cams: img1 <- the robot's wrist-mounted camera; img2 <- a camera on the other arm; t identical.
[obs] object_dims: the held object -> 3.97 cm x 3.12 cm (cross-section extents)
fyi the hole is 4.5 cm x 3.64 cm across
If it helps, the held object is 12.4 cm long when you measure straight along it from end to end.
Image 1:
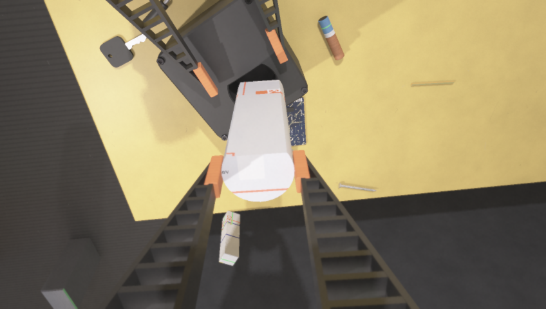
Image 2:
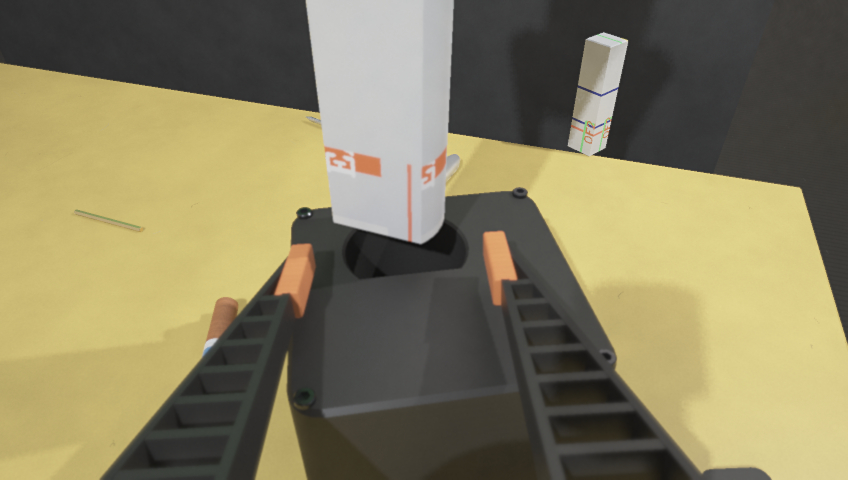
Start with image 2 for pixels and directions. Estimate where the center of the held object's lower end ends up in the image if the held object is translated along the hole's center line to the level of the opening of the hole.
[390, 244]
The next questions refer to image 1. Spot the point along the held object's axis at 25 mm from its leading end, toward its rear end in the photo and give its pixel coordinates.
[260, 104]
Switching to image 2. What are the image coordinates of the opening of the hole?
[405, 247]
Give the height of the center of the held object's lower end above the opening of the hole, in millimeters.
14.4 mm
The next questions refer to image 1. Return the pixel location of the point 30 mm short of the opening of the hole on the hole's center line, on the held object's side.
[254, 102]
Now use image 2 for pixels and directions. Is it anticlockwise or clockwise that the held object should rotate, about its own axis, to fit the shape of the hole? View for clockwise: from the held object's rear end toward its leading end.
anticlockwise
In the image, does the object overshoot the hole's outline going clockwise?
Yes.
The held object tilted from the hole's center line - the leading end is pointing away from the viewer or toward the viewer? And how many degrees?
away, 4°
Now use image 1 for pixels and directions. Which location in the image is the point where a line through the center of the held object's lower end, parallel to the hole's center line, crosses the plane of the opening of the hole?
[260, 87]
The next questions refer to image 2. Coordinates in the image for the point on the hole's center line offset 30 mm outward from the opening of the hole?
[403, 178]
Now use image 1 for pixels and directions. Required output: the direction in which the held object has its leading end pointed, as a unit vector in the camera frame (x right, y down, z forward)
[-0.02, -0.50, 0.87]
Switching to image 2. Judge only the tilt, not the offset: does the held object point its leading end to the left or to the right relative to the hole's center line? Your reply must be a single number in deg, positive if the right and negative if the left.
0
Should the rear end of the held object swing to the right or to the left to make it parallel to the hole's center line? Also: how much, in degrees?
0°
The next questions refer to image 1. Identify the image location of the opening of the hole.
[253, 88]
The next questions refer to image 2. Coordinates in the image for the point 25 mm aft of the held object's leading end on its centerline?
[386, 154]
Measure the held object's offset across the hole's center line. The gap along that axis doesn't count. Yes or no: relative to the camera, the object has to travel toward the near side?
Yes
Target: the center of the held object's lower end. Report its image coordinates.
[388, 212]
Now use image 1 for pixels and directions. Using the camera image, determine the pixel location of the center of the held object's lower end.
[260, 93]
